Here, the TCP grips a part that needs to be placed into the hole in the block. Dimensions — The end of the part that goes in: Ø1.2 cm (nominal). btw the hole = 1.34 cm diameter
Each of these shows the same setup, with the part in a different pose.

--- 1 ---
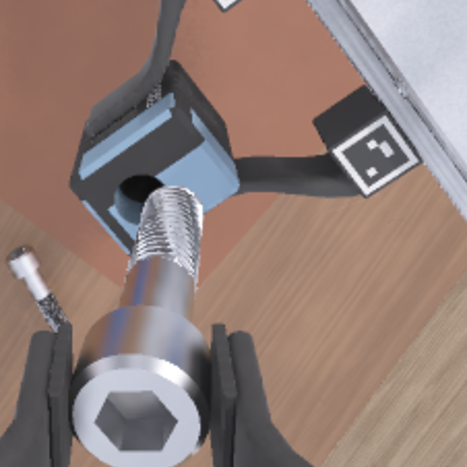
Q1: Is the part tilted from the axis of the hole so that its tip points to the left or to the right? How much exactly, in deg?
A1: Right, 5°

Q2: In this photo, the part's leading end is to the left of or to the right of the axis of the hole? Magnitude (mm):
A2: Right, 6.8 mm

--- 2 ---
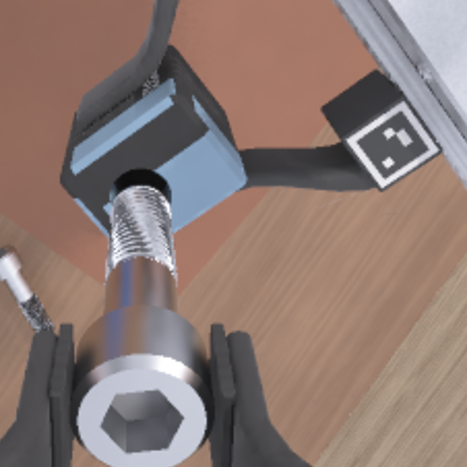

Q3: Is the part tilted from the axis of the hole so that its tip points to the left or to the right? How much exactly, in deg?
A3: 0°

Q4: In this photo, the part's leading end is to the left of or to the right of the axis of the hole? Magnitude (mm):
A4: 0.0 mm

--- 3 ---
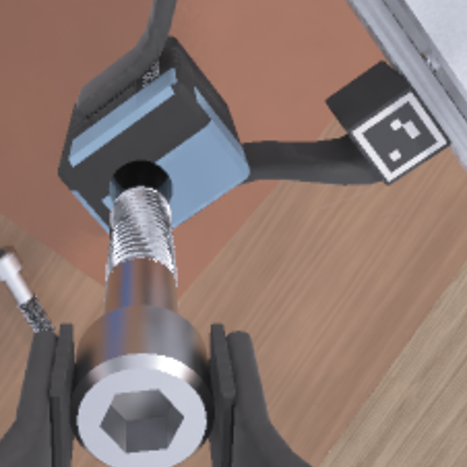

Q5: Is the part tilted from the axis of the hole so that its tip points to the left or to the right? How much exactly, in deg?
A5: 0°

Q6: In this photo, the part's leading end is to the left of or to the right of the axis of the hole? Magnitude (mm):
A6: 0.0 mm
